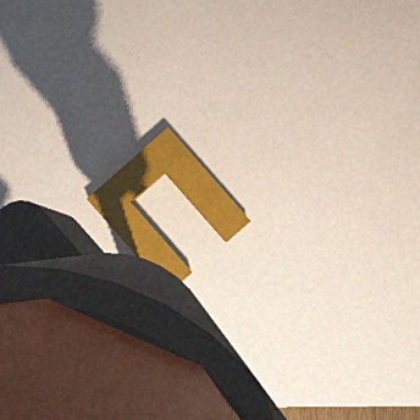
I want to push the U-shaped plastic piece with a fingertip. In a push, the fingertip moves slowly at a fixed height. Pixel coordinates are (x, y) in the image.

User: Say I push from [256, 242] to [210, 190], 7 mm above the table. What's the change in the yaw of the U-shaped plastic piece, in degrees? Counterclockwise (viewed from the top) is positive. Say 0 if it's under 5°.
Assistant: 21
